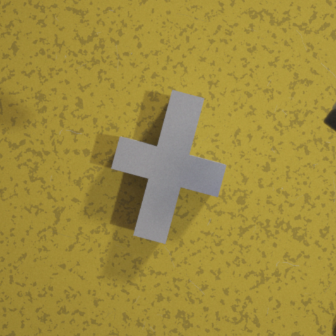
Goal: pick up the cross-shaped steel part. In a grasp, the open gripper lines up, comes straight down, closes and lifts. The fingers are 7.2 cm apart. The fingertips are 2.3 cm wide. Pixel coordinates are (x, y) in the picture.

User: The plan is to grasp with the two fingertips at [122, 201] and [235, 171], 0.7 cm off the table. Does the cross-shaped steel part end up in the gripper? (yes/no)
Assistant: yes
